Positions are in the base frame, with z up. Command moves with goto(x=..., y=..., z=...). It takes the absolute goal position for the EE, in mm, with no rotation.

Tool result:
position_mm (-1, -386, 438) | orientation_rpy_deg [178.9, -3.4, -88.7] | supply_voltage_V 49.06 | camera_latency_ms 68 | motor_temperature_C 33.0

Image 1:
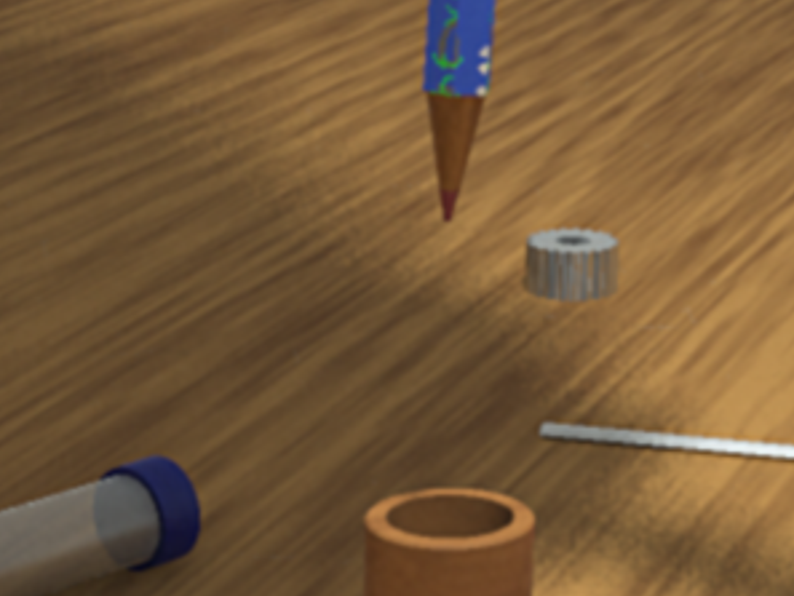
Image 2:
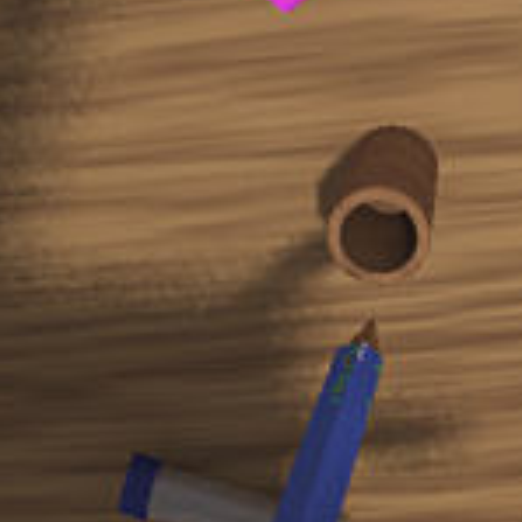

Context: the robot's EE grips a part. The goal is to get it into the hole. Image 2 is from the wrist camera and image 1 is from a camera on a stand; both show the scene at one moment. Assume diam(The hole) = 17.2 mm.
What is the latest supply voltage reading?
49.06 V
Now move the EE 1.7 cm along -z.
goto(x=-1, y=-386, z=421)
